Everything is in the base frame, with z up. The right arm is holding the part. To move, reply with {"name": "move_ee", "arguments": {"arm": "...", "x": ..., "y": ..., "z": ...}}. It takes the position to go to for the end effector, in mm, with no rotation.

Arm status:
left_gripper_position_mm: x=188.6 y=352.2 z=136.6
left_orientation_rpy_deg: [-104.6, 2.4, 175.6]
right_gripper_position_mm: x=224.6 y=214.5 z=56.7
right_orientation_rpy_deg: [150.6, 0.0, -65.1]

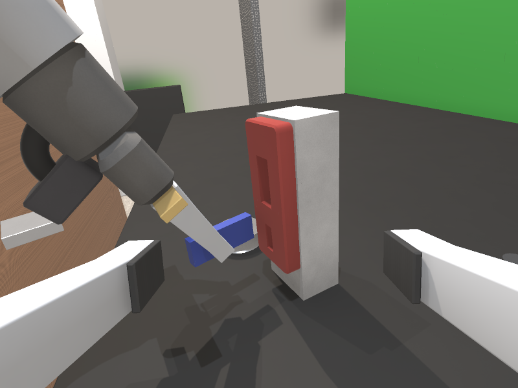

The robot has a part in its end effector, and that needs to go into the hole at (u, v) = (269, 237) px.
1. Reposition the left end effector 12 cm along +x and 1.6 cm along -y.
{"name": "move_ee", "arguments": {"arm": "left", "x": 308.6, "y": 336.2, "z": 136.6}}
